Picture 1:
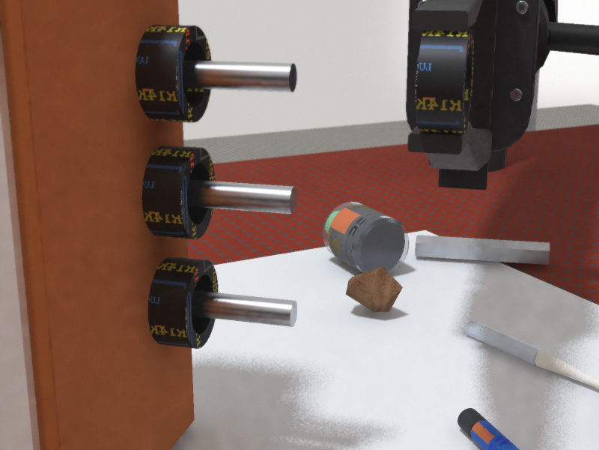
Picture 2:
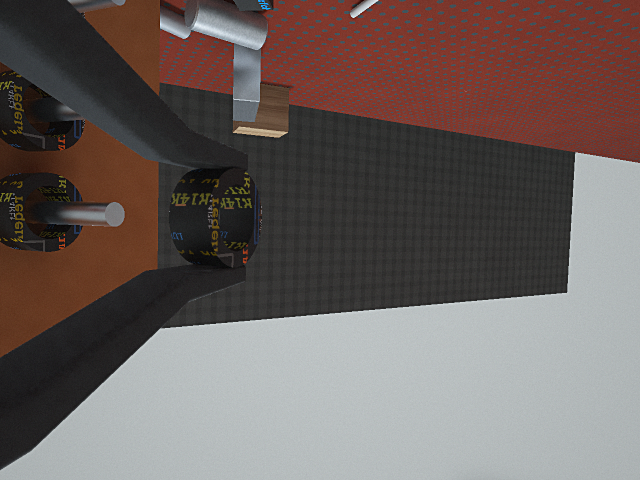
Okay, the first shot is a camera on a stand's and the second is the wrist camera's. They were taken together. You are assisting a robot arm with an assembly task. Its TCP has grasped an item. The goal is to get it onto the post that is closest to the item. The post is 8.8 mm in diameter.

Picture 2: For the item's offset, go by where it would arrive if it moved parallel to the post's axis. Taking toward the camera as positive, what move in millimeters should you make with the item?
-3.5 mm
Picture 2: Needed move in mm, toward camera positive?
-3.5 mm
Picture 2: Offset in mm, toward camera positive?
3.5 mm
